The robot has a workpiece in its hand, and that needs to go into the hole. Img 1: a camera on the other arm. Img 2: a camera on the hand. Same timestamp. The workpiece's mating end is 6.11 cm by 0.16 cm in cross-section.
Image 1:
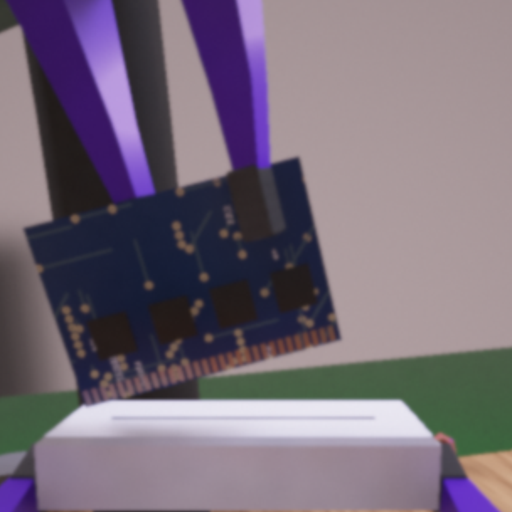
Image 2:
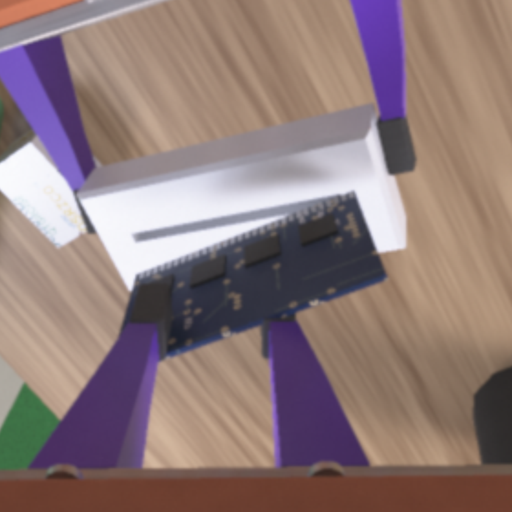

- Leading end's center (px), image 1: [214, 373]
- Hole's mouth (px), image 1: [242, 418]
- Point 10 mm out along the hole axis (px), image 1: [242, 376]
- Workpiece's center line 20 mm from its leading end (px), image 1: [190, 290]
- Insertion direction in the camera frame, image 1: [0.00, 0.99, 0.16]
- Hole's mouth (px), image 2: [231, 219]
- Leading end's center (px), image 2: [243, 235]
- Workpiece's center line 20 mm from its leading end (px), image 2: [243, 274]
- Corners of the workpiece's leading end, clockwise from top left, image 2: [139, 272], [350, 191], [352, 196], [142, 277]
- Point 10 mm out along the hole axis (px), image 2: [223, 241]
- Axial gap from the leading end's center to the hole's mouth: 11.2 mm
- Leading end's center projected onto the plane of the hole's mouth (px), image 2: [251, 210]
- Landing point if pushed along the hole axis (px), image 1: [215, 419]

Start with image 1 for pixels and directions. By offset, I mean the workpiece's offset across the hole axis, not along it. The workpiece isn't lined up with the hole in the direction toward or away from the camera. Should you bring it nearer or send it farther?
Farther

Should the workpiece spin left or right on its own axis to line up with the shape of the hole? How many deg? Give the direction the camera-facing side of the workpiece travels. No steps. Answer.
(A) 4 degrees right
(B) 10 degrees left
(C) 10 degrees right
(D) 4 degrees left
D

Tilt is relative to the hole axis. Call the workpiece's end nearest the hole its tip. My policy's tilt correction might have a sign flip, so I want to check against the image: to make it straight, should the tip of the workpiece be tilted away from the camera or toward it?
The tip should be tilted toward the camera.

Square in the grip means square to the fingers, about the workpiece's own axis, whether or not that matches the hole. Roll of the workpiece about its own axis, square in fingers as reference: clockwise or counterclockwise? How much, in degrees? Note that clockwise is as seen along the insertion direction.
22 degrees counterclockwise
